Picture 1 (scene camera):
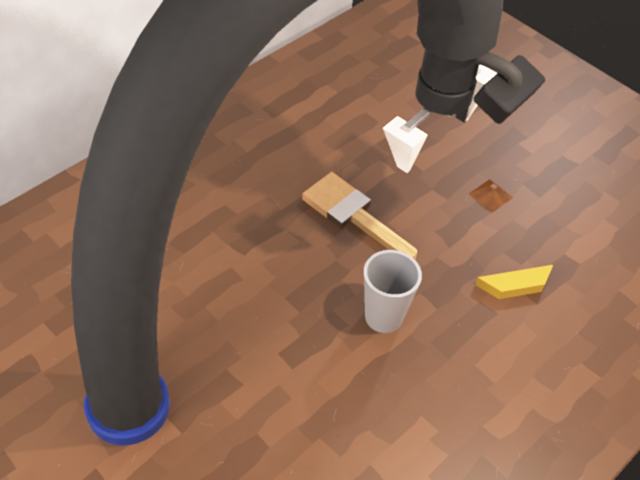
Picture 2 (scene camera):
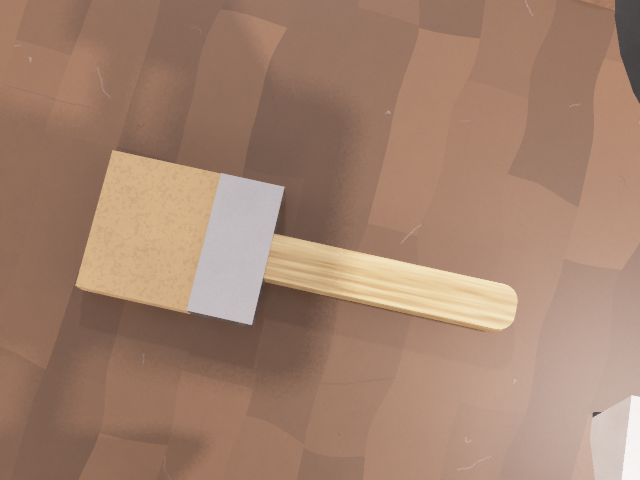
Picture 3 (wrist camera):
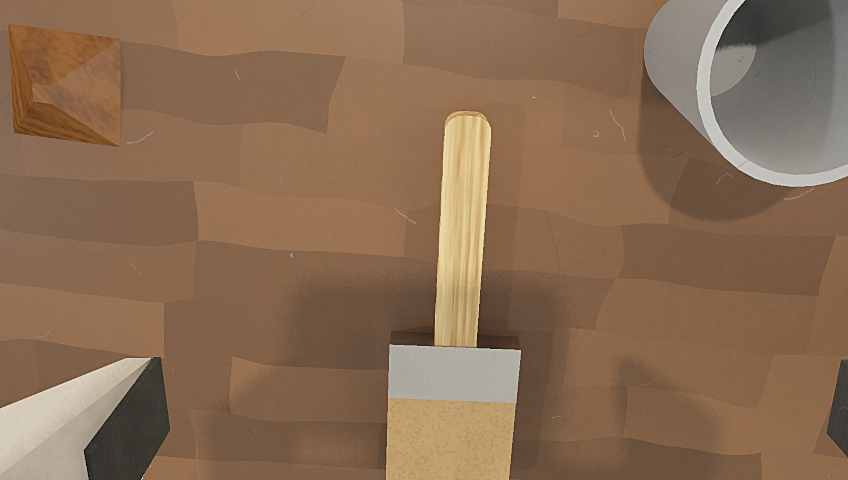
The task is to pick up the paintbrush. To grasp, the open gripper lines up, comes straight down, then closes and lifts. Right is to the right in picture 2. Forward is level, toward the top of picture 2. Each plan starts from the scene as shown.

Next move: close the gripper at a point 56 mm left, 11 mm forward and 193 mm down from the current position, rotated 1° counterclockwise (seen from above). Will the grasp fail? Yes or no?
No

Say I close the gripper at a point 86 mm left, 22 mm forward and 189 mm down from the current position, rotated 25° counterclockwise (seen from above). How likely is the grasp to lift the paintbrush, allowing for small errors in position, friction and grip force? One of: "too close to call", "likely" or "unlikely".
too close to call

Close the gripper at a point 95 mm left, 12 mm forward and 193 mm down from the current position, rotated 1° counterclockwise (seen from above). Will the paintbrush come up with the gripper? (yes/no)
yes

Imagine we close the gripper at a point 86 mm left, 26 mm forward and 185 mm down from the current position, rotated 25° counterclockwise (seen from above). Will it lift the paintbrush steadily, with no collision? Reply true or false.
false

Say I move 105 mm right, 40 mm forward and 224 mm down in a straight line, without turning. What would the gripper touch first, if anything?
The table

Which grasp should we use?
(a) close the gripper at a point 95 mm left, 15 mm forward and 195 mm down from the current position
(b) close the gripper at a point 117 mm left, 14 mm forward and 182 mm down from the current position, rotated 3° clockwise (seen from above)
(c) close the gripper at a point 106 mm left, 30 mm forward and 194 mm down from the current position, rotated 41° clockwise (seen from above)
(a)

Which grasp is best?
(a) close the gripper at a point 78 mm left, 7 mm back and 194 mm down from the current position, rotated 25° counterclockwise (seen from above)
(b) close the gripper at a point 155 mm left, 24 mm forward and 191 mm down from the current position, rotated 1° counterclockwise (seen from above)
(b)
